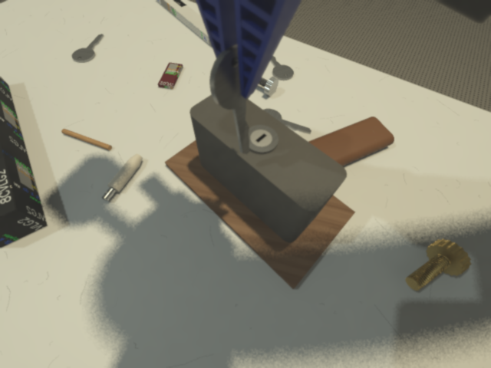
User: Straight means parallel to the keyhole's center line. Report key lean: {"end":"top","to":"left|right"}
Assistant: {"end":"top","to":"left"}
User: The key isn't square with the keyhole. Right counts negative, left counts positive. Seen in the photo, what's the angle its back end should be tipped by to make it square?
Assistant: -9°
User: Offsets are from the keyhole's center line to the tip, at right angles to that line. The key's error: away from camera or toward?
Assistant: Toward the camera.
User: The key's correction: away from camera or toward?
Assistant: Away from the camera.
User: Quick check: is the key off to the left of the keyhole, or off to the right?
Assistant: It's off to the left.
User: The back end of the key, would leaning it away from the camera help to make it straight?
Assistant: No
